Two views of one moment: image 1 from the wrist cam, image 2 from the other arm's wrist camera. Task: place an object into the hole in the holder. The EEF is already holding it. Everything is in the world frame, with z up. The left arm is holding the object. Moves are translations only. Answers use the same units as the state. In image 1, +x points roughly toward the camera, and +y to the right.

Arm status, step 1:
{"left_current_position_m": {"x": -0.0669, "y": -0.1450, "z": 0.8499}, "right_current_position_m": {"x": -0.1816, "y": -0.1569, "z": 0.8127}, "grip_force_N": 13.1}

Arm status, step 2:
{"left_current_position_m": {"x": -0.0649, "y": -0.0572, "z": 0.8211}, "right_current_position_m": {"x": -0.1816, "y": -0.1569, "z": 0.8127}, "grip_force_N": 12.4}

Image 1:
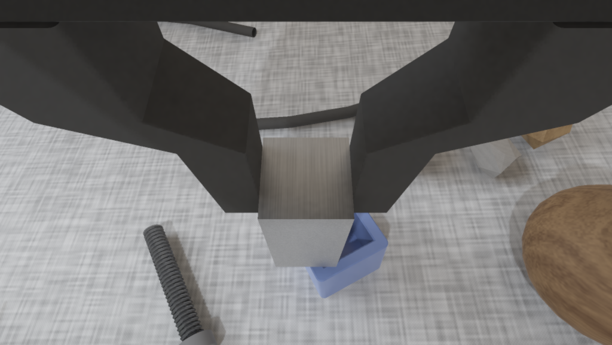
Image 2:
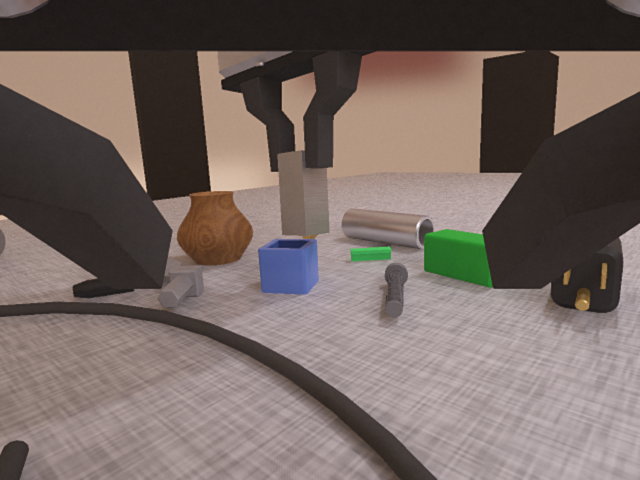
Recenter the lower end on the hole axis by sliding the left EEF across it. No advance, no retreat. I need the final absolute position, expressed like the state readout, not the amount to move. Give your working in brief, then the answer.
Now at {"x": -0.0649, "y": -0.0572, "z": 0.8211}
Move by {"x": -0.0037, "y": 0.0097, "z": 0.0000}
x: -0.0649 - 0.0037 = -0.0686
y: -0.0572 + 0.0097 = -0.0475
z: 0.8211 + 0.0000 = 0.8211
=> {"x": -0.0686, "y": -0.0475, "z": 0.8211}
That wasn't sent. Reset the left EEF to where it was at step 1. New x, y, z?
{"x": -0.0669, "y": -0.1450, "z": 0.8499}
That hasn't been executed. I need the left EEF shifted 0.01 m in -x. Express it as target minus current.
{"x": -0.0100, "y": 0.0000, "z": 0.0000}
